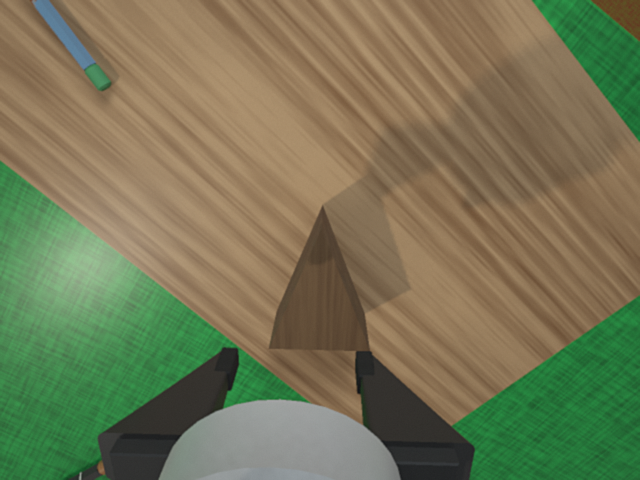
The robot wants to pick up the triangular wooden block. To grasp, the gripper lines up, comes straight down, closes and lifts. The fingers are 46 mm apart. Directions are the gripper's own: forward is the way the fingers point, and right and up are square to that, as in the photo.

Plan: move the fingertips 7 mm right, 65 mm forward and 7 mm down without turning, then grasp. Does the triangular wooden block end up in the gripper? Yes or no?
Yes

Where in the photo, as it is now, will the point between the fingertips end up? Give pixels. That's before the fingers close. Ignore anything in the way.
[318, 294]

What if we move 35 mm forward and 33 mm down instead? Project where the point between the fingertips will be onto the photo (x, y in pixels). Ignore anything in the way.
[301, 370]

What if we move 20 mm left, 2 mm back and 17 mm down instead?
[247, 395]

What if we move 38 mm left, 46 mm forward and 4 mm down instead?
[225, 304]

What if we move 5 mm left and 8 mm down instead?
[283, 373]
